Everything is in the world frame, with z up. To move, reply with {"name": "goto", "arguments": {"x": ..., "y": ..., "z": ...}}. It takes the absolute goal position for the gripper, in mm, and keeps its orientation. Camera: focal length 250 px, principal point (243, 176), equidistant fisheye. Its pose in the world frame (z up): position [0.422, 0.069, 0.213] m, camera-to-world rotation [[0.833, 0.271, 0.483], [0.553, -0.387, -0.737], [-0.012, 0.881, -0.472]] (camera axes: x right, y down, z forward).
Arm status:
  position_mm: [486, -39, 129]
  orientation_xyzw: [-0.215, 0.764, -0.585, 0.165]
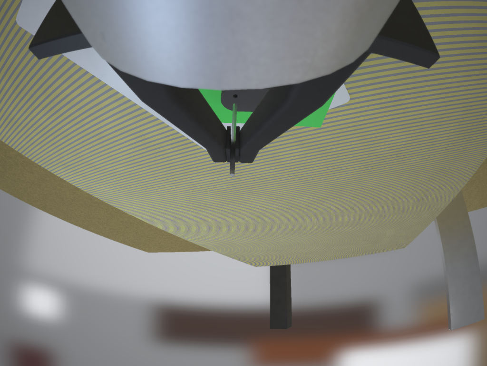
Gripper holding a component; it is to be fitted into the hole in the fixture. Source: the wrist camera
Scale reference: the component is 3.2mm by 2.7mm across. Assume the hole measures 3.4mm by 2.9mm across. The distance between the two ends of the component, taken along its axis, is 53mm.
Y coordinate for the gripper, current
-39

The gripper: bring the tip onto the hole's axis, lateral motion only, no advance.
{"name": "goto", "arguments": {"x": 486, "y": -39, "z": 129}}

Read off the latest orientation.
[-0.215, 0.764, -0.585, 0.165]
